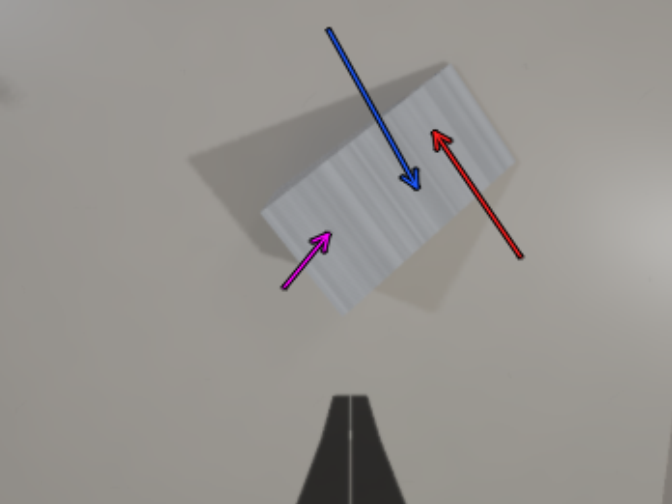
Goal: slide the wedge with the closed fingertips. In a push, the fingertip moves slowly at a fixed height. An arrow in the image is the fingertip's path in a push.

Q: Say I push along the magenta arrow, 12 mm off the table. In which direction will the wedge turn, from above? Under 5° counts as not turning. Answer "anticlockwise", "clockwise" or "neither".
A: neither
